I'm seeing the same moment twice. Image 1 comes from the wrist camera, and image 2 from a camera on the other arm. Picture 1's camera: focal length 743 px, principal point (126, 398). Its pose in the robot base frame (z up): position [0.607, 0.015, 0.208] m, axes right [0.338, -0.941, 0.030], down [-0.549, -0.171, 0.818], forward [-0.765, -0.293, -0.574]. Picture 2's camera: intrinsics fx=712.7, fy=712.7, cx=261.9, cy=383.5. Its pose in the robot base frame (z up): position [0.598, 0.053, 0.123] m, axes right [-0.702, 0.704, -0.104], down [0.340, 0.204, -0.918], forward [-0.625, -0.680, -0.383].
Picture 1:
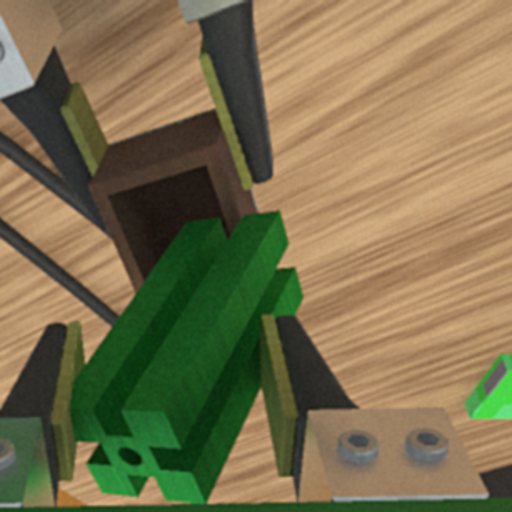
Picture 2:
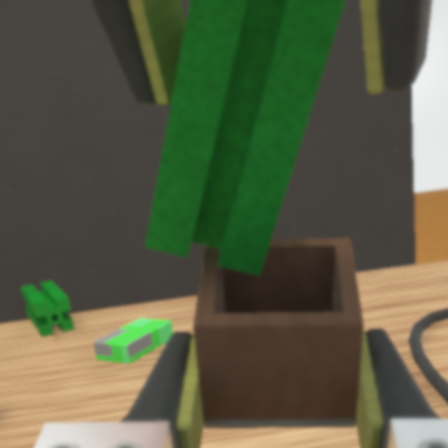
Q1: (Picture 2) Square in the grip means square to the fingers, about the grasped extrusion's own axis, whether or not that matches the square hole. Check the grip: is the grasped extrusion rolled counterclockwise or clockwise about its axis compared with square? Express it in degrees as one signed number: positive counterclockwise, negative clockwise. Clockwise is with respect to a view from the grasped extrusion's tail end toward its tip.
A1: 19
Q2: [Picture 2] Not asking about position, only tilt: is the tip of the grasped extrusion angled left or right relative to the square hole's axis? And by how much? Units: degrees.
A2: Left, 17°
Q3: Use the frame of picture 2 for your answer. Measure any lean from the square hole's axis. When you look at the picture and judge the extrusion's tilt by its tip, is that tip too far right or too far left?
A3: The tip is too far left.
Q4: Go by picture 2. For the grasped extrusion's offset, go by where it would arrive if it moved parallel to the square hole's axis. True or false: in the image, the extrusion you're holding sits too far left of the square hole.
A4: True
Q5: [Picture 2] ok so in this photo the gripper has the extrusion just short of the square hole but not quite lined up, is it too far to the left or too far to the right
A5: too far to the left
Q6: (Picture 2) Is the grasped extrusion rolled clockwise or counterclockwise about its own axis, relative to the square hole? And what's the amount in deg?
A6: Clockwise, 1°
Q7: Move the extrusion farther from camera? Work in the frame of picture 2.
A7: No
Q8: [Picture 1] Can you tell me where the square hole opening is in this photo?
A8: (173, 227)
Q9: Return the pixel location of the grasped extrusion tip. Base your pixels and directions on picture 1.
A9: (245, 259)
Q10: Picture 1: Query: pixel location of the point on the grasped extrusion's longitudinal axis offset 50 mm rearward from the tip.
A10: (145, 431)
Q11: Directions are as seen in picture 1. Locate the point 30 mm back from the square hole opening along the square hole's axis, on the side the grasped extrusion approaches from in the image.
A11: (152, 306)
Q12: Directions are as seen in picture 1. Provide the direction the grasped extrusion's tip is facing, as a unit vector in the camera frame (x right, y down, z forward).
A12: [0.42, -0.67, 0.61]
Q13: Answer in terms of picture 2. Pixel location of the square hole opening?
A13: (278, 277)
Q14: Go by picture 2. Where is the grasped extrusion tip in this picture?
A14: (208, 233)
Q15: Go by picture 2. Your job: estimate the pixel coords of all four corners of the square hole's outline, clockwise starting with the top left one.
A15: (220, 247), (335, 245), (343, 312), (212, 313)
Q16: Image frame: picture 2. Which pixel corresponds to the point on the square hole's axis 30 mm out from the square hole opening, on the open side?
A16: (275, 101)
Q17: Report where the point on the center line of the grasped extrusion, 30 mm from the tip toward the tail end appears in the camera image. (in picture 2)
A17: (249, 64)
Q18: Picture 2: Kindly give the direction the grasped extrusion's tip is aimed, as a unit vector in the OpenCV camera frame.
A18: [-0.26, 0.73, 0.63]
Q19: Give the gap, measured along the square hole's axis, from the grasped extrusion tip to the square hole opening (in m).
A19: 0.0034 m
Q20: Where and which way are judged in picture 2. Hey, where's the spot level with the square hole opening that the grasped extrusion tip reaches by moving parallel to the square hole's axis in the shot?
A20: (209, 249)
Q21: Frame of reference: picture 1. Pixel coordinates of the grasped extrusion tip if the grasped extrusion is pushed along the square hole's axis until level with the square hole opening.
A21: (246, 251)
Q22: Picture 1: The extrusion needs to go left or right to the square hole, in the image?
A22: Left
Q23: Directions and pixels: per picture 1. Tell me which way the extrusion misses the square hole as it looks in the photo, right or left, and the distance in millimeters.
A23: Right, 15.6 millimeters
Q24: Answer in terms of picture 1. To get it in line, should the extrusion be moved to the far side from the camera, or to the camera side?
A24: To the camera side, 2.7 mm.
